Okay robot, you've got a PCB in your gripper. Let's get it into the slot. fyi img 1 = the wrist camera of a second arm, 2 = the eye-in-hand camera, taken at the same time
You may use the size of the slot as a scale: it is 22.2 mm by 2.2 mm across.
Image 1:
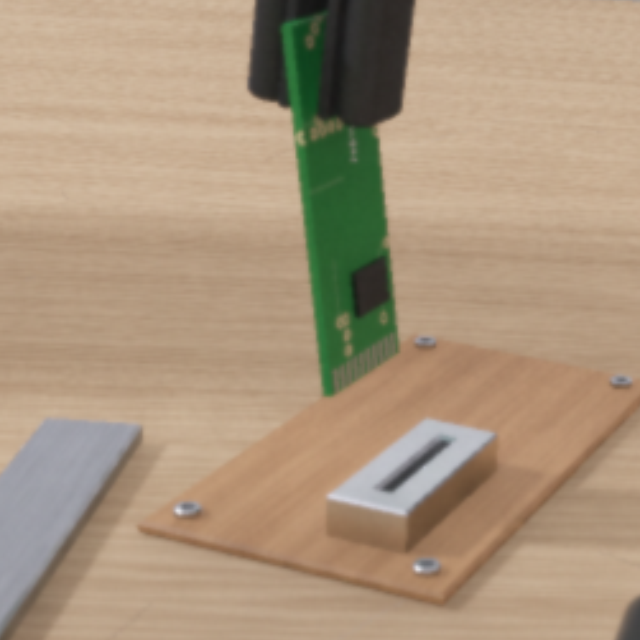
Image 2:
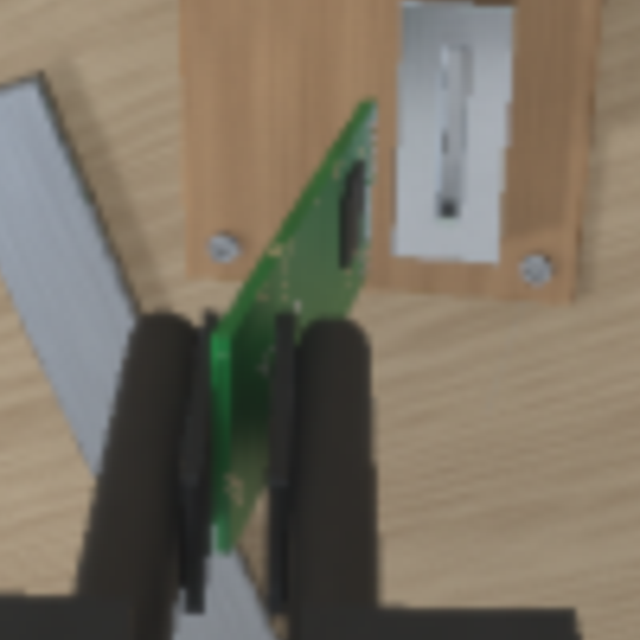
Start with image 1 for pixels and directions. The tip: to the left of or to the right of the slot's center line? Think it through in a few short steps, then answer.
Tip at [362, 374], slot at [416, 462]
Gap along the axis ≈ 13.7 mm
Pushed straight in, it lands at [361, 453]
Its miss has a component of 54.7 px to the left
Scale that way ≈ 6.34 px/mm
Offset = 54.7 / 6.34 = 8.6 mm
Final answer: left

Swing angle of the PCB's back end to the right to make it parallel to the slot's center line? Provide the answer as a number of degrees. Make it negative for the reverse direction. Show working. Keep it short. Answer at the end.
Tip at [362, 374]
50 mm back along its center line: [329, 55]
If it were straight, that would be at [366, 58]
The difference has a component of 37.2 px to the left
At about 6.89 px/mm, that's 37.2 / 6.89 = 5.4 mm
Its back end leans asin(5.4 / 50) = 6° that way, so its tip points to the right
Final answer: +6

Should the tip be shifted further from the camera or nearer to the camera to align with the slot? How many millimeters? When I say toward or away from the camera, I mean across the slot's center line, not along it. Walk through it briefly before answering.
Image 1: tip at [362, 374], slot at [416, 462]
Image 2: tip at [366, 187], slot at [451, 137]
Let g be the gap along the axis, d the offset away from image 1's camera, and s the offset to the right in image 1
s ≈ -8.6 mm
In image 1 it looks 13.6 mm out along the axis: 0.91 g + 0.42 d + 0.01 s = 13.6
In image 2 it looks 6.7 mm out along the axis: 0.37 g - 0.8 d - 0.47 s = 6.7
Solving: g = 13.7 mm, d = 3.0 mm
Final answer: nearer, 3.0 mm

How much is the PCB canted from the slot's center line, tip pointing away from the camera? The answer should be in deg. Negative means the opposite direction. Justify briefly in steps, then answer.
If it were straight, the PCB would be seen about 68° from end-on
It's seen about 71° from end-on
Its back end leans 71 - 68 = 3° further from the camera, so its tip points nearer to the camera
Final answer: -3

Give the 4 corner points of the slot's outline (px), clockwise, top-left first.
[377, 487], [440, 435], [452, 438], [390, 490]

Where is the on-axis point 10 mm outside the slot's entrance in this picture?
[417, 404]

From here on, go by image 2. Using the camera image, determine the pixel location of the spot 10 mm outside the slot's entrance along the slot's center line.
[447, 169]

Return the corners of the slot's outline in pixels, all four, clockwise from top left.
[447, 50], [465, 51], [455, 221], [438, 220]

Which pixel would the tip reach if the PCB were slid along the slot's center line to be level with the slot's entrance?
[376, 142]

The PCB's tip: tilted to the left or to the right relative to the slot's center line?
right
